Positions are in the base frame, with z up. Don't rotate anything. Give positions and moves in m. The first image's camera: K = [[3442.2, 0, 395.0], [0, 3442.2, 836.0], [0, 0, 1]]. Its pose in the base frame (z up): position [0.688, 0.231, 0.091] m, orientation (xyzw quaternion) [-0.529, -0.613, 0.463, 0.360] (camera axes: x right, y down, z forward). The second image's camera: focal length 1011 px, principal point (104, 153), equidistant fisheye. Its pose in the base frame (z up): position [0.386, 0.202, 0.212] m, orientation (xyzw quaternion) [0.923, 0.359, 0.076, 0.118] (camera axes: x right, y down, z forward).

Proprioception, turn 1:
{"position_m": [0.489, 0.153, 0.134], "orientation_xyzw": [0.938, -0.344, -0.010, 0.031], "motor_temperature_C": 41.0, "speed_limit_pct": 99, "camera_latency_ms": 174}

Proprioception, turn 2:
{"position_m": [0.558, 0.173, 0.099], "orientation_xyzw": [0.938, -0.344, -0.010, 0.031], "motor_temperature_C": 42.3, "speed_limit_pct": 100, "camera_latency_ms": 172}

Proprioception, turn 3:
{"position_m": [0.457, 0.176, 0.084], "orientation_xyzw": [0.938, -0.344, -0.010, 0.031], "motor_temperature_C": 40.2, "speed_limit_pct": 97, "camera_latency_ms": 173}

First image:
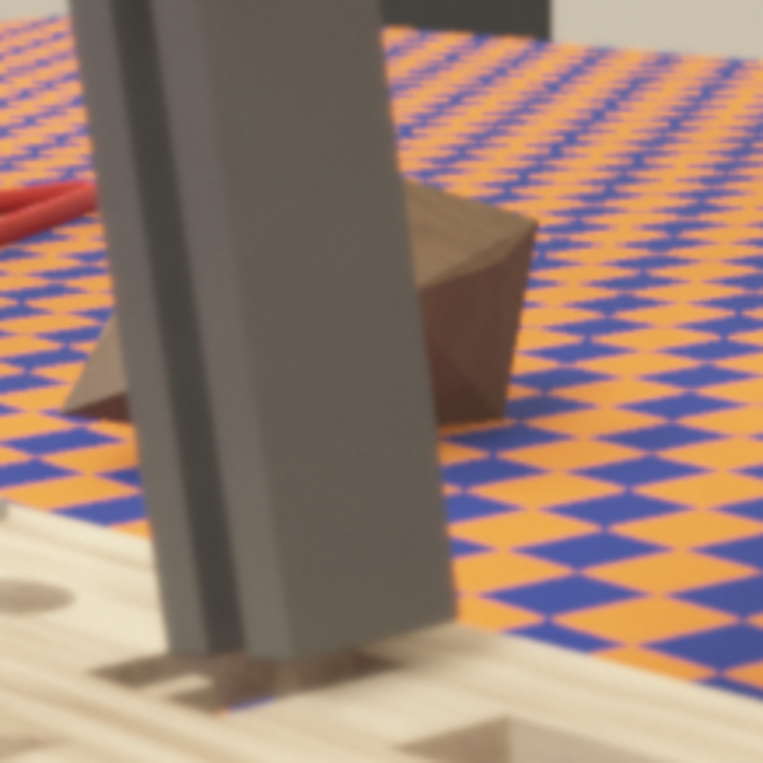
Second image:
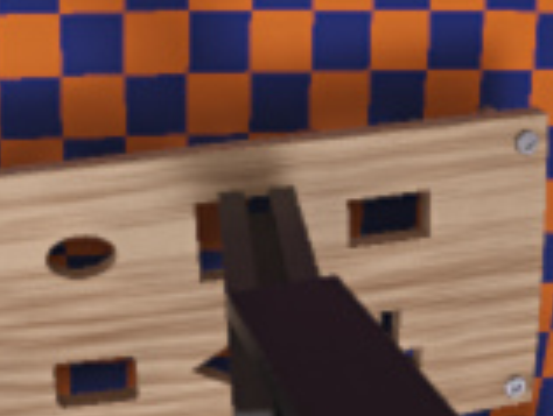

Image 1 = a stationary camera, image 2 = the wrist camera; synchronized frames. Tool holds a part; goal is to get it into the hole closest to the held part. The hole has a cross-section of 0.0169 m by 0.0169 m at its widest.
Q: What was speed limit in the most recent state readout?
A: 97%
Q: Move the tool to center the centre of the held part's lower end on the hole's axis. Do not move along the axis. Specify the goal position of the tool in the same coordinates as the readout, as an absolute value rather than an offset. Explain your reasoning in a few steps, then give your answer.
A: Now at [0.457, 0.176, 0.084]
Move by [0.000, -0.005, 0.000]
x: 0.457 + 0.000 = 0.457
y: 0.176 - 0.005 = 0.171
z: 0.084 + 0.000 = 0.084
Final answer: [0.457, 0.171, 0.084]
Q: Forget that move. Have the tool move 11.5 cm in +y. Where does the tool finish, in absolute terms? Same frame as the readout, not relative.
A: [0.457, 0.291, 0.084]
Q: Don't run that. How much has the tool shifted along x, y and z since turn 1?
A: [-0.032, 0.023, -0.050]
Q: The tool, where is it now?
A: [0.457, 0.176, 0.084]
